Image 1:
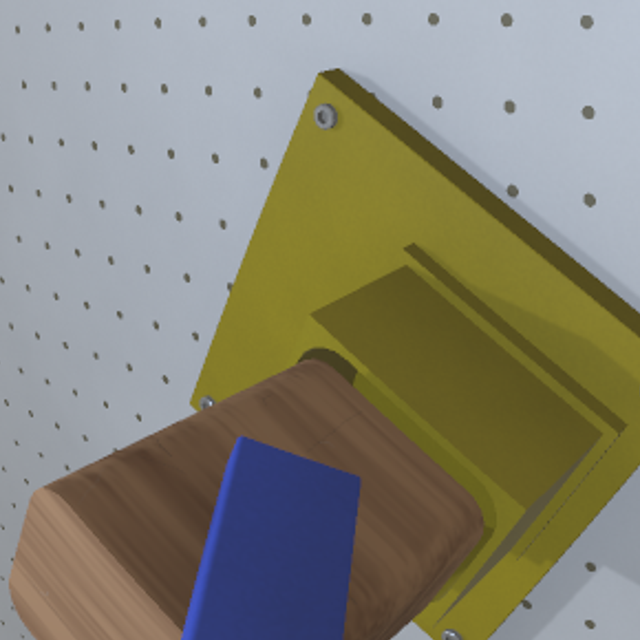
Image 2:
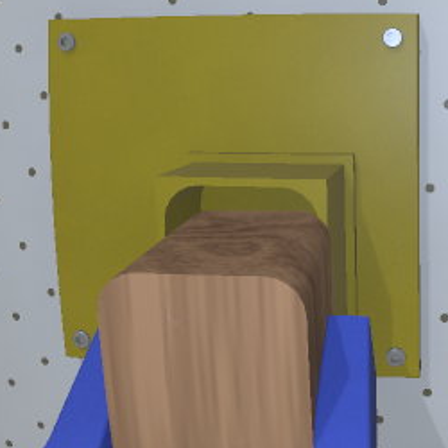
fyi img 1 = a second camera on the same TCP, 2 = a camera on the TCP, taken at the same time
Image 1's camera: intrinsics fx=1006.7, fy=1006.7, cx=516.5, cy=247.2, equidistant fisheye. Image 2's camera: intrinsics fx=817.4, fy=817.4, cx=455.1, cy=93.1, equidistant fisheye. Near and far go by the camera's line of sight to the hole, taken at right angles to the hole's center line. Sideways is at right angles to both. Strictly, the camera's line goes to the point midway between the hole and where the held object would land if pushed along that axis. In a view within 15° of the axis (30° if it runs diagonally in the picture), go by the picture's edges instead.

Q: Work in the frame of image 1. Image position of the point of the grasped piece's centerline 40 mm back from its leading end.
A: (167, 621)
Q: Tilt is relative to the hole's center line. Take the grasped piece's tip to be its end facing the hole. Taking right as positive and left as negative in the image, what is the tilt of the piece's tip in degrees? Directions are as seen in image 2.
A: -5.1°
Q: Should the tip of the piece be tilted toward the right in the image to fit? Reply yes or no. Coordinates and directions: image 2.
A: yes
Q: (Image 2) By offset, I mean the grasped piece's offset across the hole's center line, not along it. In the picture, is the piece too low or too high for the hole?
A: It's too low in the picture.
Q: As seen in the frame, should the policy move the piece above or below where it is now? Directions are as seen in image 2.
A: Above
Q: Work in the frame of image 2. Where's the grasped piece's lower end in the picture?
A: (258, 306)
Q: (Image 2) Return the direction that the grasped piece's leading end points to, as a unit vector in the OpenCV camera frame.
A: [-0.09, -0.03, 1.00]
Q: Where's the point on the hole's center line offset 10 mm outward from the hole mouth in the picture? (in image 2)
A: (229, 301)
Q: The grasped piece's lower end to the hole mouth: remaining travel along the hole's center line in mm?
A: 7.5 mm
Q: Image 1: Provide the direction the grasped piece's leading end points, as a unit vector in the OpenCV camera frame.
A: [0.46, -0.21, 0.86]
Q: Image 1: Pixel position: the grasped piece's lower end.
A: (359, 490)
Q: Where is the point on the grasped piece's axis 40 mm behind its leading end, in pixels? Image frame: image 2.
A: (218, 385)
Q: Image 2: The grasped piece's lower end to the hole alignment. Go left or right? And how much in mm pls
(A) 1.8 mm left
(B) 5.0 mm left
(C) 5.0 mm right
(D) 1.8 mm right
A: B
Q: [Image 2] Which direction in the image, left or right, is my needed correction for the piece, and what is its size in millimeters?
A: Left, 5.0 mm
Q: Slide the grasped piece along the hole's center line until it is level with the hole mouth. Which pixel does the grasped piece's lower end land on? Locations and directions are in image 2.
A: (267, 295)
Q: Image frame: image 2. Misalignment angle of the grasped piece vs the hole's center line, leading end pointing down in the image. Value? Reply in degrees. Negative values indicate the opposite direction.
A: +0.3
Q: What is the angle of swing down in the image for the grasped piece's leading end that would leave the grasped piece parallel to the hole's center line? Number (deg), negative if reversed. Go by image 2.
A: -0.3
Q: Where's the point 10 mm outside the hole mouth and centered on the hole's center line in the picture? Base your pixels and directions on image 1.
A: (331, 510)
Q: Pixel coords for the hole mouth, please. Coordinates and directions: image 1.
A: (371, 480)
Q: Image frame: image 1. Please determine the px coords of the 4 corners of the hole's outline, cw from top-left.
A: (313, 328), (512, 509), (428, 617), (255, 453)
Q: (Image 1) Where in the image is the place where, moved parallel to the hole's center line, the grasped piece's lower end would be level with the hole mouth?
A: (390, 468)
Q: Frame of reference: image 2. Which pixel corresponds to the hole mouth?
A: (242, 287)
